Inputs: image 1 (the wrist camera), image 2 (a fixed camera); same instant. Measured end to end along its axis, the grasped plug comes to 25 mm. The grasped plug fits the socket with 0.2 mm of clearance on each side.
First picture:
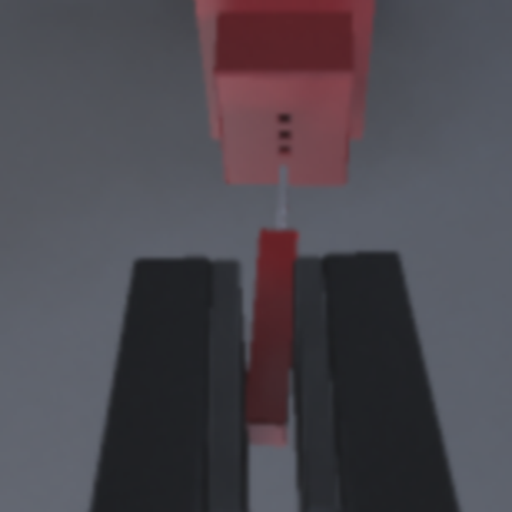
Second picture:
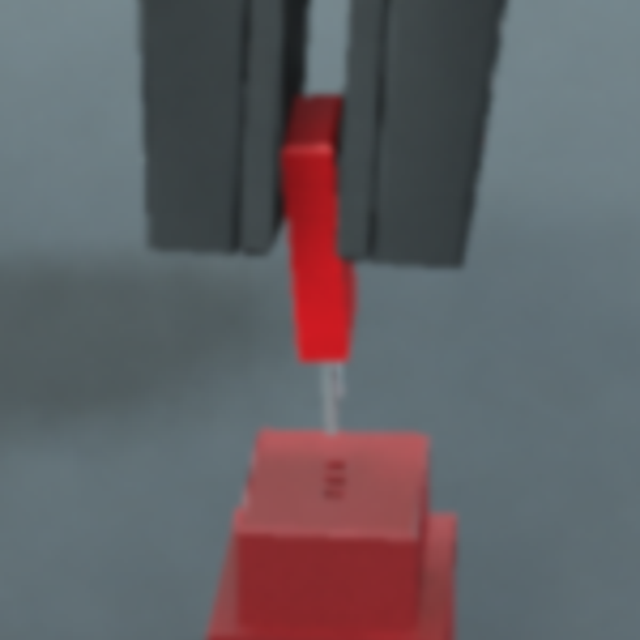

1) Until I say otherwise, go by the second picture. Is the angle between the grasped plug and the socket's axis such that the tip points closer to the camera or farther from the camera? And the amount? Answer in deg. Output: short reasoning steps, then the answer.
If it were straight, the grasped plug would be seen about 66° from end-on
It's seen about 58° from end-on
Its rear end leans 66 - 58 = 8° closer to the camera, so its tip points farther from the camera
So: 8° farther
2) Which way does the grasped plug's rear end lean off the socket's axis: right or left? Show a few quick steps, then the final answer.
Tip at (334, 413)
20 mm back along its center line: (316, 178)
If it were straight, that would be at (333, 162)
The difference has a component of 17.5 px left
At about 14.17 px/mm, that's 17.5 / 14.17 = 1.2 mm
Its rear end leans asin(1.2 / 20) = 3° that way, so its tip points right
So: left
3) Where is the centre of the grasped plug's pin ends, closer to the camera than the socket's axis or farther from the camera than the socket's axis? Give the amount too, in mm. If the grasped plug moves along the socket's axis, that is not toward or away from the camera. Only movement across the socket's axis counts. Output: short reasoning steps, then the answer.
The second picture: tip at (334, 413), socket at (334, 479)
The first picture: tip at (284, 179), socket at (284, 135)
Let g be the gap along the axis, d the offset away from the second picture's camera, and s the offset to the right in the second picture
s ≈ 0.0 mm
In the second picture it looks 4.9 mm out along the axis: 0.91 g + 0.42 d = 4.9
In the first picture it looks 4.3 mm out along the axis: 0.8 g - 0.6 d - 0.06 s = 4.3
Solving: g = 5.4 mm, d = 0.0 mm
So: 0.0 mm
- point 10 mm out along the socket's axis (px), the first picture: (283, 220)
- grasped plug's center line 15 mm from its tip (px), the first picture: (273, 328)
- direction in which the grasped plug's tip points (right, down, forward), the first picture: [0.06, -0.91, 0.41]
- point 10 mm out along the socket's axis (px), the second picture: (334, 357)
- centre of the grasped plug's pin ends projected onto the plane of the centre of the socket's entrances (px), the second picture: (335, 478)
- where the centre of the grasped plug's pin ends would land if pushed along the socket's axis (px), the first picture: (285, 135)
